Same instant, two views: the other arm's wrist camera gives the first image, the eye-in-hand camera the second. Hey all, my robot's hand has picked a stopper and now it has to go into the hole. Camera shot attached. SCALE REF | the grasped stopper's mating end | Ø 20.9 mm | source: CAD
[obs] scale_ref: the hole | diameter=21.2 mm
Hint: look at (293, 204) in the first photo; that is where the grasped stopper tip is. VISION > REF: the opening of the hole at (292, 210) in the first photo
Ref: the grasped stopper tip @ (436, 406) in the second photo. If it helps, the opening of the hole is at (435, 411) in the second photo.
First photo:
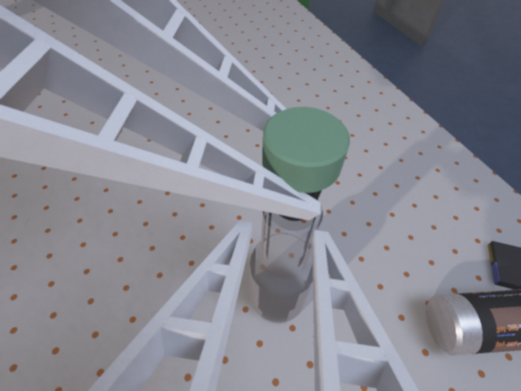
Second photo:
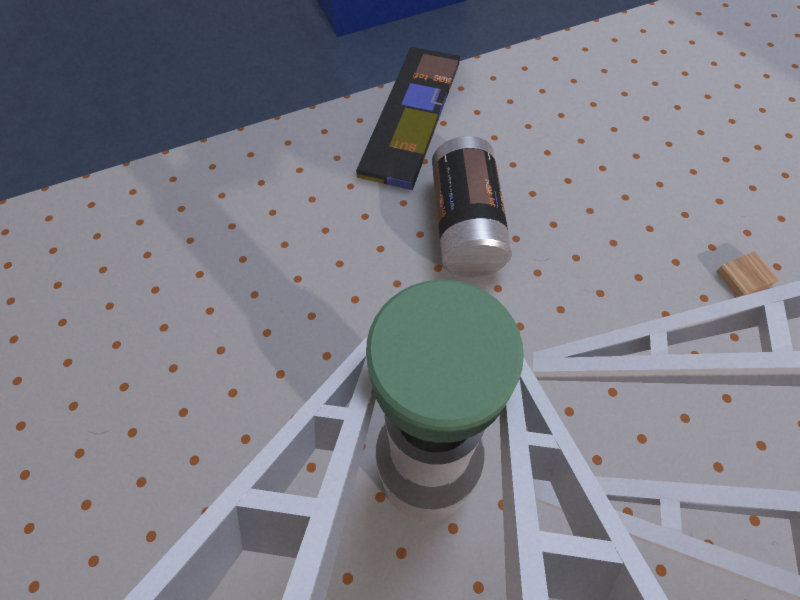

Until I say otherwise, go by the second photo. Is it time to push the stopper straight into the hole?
Yes. It's lined up and straight, so push it straight in.
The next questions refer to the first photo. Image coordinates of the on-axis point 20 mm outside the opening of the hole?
(298, 181)
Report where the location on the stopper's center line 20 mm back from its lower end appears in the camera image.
(299, 174)
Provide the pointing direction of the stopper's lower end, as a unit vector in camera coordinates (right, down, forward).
[-0.02, 0.61, 0.80]
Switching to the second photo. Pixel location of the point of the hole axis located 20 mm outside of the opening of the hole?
(438, 388)
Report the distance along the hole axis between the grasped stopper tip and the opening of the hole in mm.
4.7 mm
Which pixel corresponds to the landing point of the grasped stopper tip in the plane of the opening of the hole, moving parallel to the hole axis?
(435, 411)
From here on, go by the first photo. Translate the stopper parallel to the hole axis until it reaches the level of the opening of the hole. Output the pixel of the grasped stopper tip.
(292, 210)
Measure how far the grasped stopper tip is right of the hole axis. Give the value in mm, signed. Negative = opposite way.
0.0
